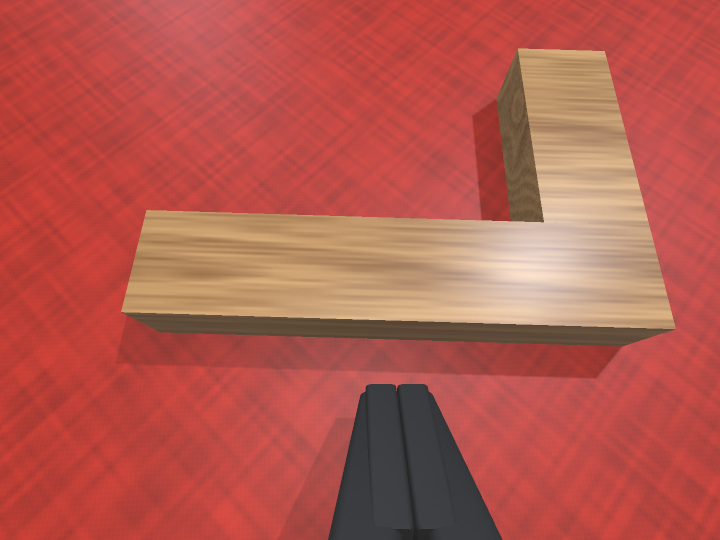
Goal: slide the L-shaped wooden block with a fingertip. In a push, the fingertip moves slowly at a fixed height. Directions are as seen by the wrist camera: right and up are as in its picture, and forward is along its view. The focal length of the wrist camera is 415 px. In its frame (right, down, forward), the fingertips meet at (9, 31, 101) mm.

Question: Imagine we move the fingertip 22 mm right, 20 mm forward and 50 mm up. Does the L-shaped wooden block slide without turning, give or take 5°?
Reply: Yes

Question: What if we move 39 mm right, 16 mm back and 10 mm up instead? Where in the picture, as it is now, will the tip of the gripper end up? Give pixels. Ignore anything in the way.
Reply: (591, 372)

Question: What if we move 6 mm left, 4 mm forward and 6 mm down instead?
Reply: (369, 416)

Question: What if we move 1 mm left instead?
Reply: (391, 396)
